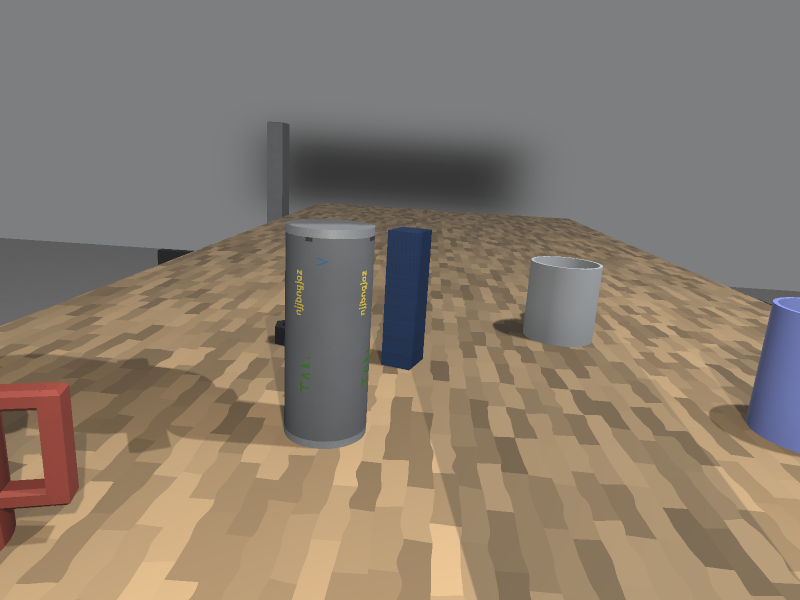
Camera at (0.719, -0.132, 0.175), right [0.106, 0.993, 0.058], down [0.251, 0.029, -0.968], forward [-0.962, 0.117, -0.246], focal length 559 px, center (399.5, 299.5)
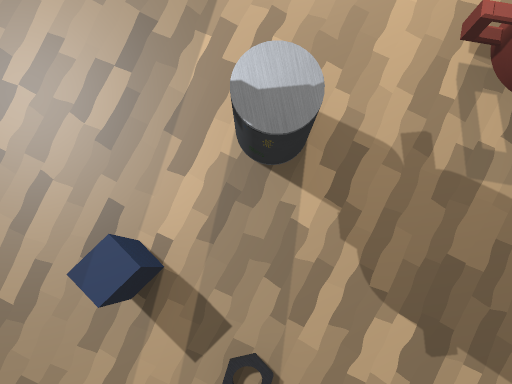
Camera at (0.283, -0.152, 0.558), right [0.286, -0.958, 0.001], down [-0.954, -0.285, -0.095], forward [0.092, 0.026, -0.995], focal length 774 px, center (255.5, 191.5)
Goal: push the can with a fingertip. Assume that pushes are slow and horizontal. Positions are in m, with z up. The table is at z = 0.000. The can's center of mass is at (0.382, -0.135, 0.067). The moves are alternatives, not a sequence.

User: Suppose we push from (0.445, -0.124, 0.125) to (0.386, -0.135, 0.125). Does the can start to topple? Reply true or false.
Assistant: true

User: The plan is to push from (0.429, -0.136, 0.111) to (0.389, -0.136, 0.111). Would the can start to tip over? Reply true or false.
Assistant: true
